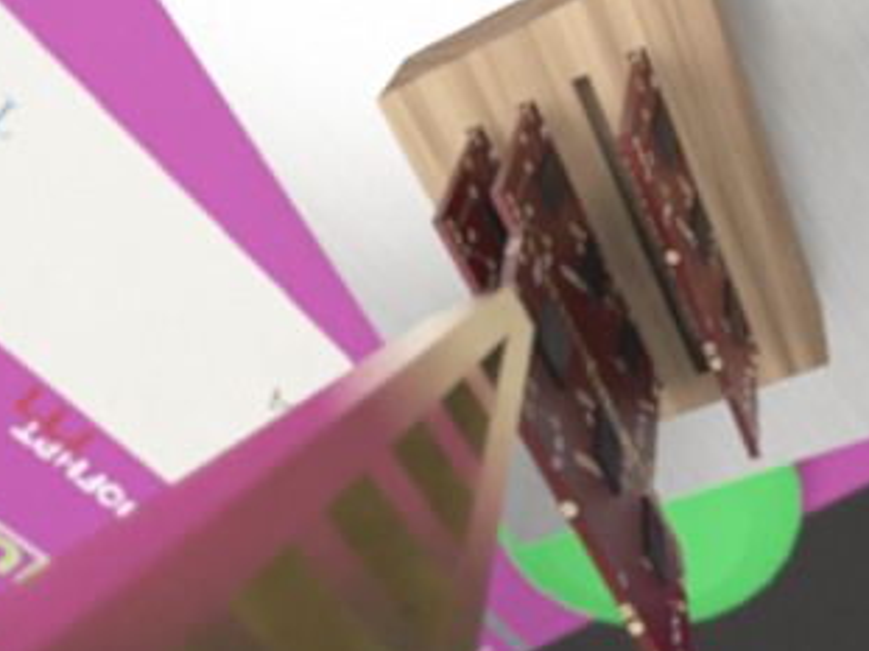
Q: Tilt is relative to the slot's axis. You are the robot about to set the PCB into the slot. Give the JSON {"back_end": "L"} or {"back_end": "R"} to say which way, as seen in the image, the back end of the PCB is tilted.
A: {"back_end": "R"}

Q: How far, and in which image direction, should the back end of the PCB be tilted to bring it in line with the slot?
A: 4° to the left

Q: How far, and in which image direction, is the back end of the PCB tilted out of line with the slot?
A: 4° to the right

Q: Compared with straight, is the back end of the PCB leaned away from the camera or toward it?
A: Toward the camera

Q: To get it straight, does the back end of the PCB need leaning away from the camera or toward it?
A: Away from the camera

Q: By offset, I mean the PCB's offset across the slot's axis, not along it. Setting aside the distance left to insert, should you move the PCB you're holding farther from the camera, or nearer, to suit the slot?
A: Nearer

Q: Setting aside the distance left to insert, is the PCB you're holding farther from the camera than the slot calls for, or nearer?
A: Farther

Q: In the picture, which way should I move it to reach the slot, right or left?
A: right

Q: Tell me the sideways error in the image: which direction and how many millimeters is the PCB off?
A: Left, 3.0 mm
